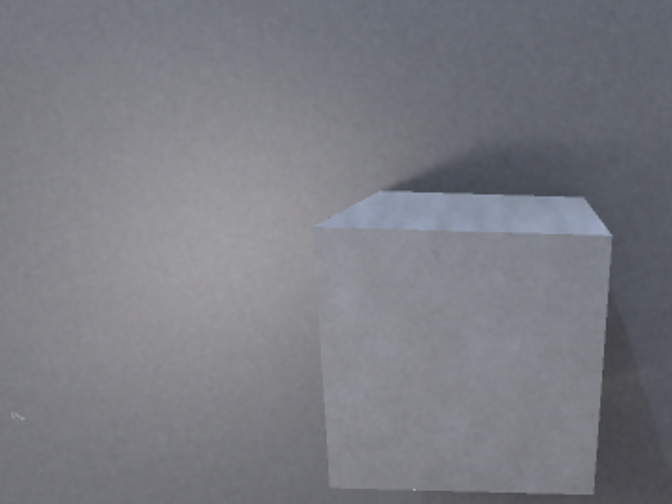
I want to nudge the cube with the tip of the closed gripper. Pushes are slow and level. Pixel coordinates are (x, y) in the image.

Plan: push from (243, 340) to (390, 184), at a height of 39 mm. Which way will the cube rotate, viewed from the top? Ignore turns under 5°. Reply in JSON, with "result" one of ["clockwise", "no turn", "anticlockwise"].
{"result": "clockwise"}
